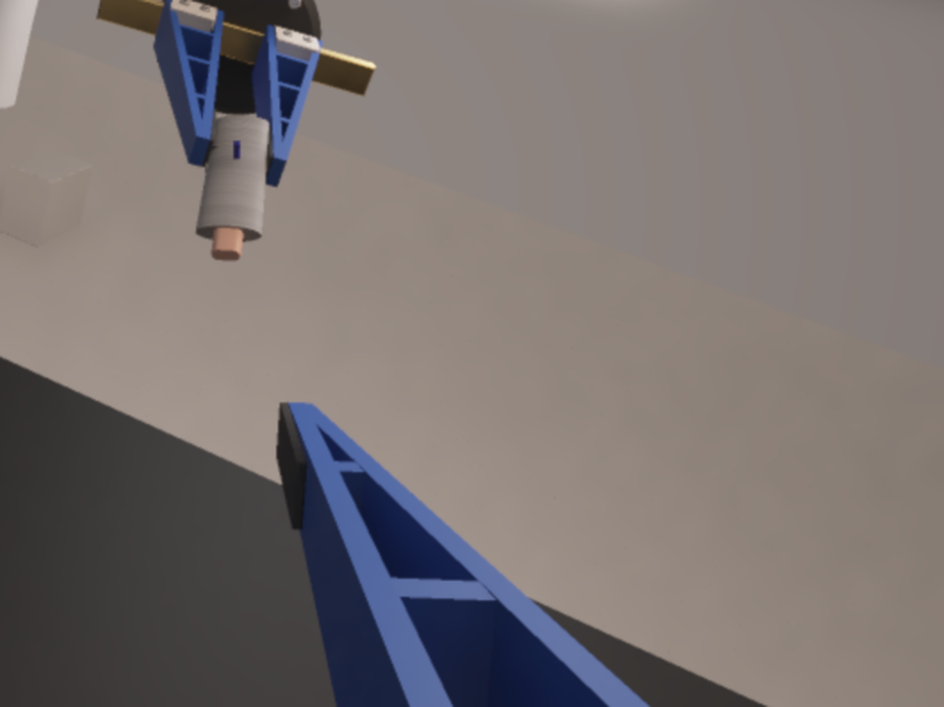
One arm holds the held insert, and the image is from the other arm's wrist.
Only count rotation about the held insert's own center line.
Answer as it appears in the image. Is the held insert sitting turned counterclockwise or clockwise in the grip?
Counterclockwise
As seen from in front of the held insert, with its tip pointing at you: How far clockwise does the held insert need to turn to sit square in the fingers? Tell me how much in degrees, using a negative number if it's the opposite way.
16
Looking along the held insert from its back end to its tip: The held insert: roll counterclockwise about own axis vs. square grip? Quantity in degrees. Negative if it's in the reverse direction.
-16
